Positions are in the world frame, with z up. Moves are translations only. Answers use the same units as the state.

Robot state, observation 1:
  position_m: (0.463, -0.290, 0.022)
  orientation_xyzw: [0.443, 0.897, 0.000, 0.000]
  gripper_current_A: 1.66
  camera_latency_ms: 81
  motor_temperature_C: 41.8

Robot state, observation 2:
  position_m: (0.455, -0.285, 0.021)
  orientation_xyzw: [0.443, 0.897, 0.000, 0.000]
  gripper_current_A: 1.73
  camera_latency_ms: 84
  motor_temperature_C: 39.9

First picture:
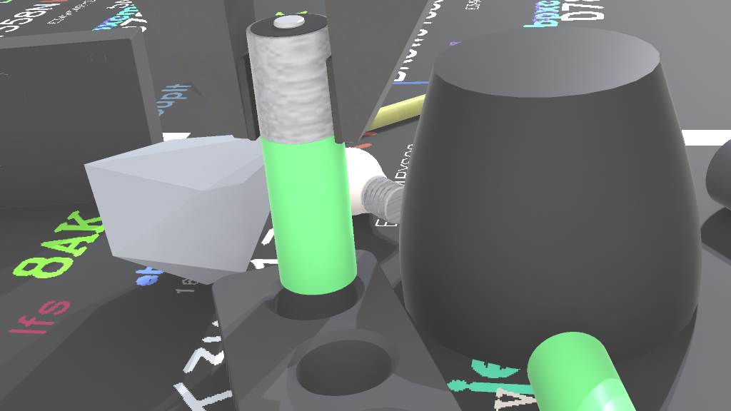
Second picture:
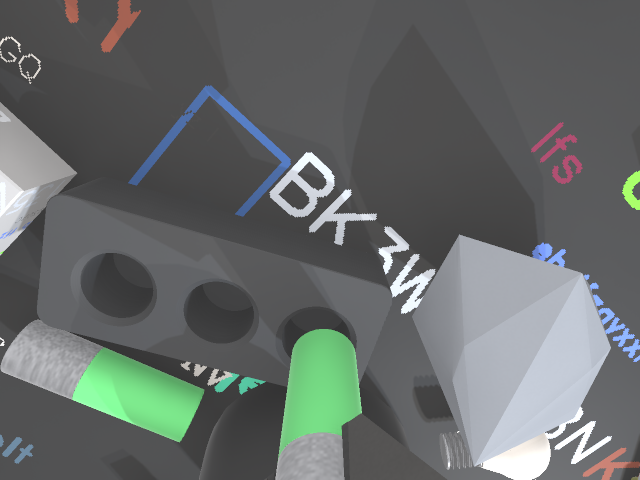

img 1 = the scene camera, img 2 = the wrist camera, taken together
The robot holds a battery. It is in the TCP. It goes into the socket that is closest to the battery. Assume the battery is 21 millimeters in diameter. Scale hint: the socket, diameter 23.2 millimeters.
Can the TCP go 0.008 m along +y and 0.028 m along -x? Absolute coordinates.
(0.427, -0.277, 0.021)
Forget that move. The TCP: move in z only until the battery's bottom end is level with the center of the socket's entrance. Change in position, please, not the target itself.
(0.000, 0.000, -0.003)
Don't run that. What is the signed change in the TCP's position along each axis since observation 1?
(-0.008, 0.005, -0.001)
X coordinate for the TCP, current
0.455
